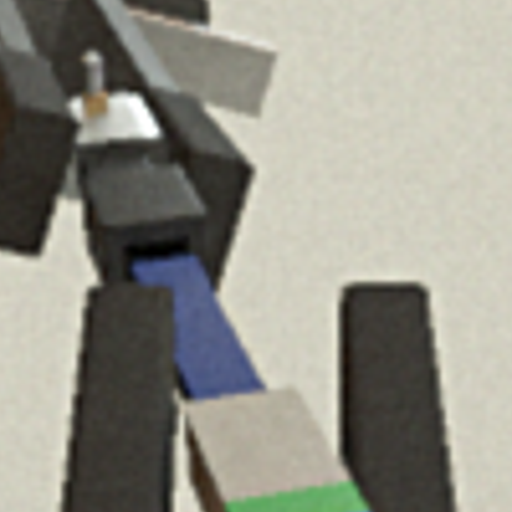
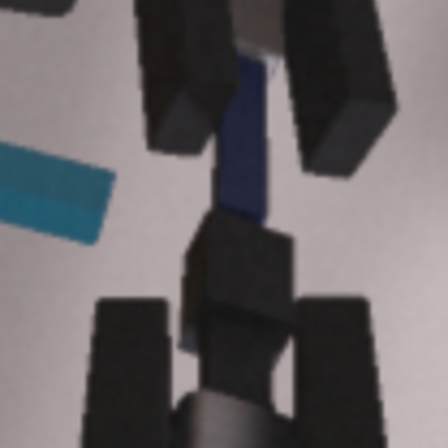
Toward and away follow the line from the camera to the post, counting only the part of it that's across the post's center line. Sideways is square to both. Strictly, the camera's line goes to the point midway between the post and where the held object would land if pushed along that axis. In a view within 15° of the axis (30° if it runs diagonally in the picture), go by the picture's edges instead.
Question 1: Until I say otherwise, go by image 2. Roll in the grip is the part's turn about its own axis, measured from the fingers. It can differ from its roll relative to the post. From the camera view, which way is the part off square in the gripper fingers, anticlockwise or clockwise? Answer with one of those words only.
clockwise
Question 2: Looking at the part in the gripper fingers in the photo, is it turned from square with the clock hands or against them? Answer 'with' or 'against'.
with
